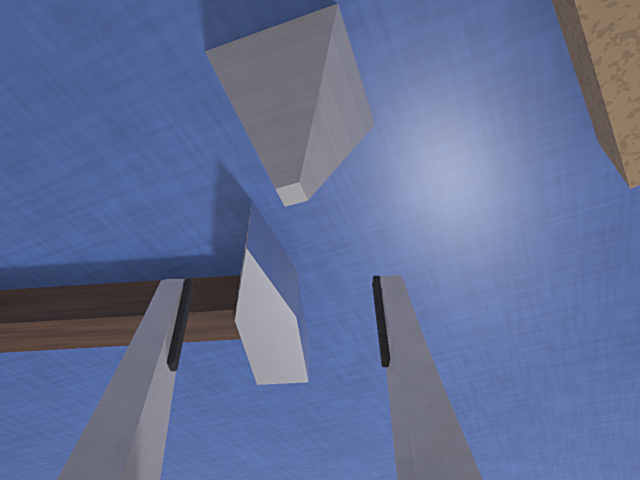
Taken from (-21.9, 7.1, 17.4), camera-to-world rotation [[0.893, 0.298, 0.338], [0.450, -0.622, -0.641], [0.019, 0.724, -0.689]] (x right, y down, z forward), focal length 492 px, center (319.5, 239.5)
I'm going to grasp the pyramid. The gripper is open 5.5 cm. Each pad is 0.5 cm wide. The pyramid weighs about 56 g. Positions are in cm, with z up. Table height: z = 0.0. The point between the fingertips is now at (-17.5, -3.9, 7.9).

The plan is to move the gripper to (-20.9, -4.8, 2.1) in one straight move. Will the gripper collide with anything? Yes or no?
Yes

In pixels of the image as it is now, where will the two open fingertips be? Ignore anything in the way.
(119, 150) and (266, 148)

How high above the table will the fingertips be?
2.1 cm
